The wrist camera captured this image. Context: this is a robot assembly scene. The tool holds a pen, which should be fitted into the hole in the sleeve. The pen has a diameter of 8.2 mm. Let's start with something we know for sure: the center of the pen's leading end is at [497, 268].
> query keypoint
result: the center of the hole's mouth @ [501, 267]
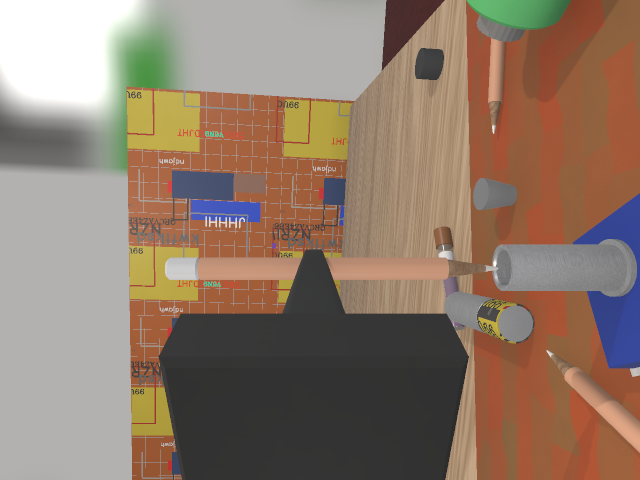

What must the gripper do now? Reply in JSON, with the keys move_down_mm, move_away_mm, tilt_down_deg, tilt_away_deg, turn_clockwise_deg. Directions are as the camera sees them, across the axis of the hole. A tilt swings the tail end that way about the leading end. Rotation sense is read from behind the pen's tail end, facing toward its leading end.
{"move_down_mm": -0.2, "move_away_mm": -0.2, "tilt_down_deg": 0, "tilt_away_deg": 0, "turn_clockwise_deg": 0}
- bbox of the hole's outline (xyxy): [494, 250, 510, 285]
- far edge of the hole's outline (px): [494, 267]
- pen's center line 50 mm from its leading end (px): [361, 268]
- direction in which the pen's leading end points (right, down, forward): [1.00, 0.00, 0.00]
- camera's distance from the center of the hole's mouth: 16.8 cm
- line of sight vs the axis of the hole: 66°
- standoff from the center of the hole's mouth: 1.5 mm
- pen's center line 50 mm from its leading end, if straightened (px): [361, 268]
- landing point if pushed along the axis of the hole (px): [501, 268]
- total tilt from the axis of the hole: 0°
